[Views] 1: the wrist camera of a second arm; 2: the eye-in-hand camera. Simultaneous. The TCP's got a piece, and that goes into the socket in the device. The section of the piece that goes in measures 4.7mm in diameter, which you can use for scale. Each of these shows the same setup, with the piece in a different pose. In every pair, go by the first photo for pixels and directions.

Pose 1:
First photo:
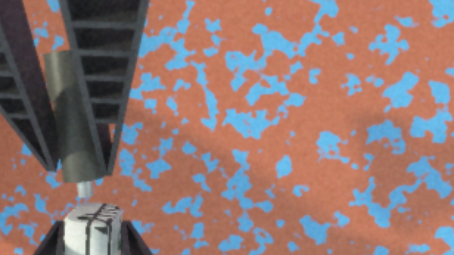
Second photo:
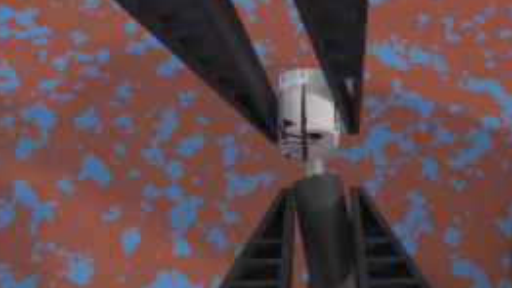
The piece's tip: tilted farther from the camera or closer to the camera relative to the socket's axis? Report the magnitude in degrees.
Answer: Closer, 4°

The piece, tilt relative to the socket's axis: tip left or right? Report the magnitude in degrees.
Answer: Right, 9°

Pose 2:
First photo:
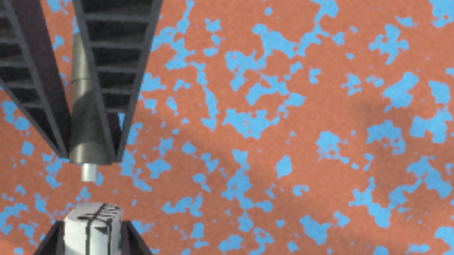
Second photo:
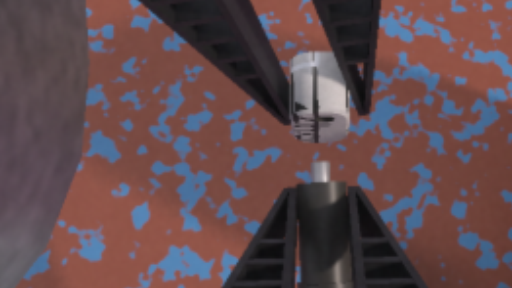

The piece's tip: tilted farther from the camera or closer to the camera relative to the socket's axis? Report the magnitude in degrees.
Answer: Closer, 12°

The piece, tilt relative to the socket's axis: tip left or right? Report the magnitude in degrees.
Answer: Left, 1°

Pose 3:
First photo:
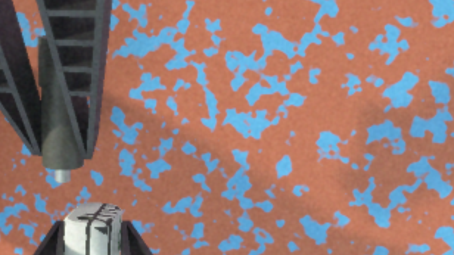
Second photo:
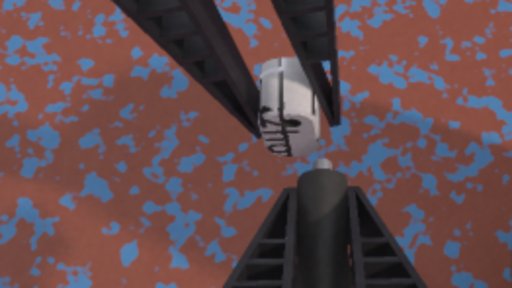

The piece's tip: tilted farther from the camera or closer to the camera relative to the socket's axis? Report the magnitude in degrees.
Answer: Farther, 7°

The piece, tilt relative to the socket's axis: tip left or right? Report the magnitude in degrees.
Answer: Right, 2°
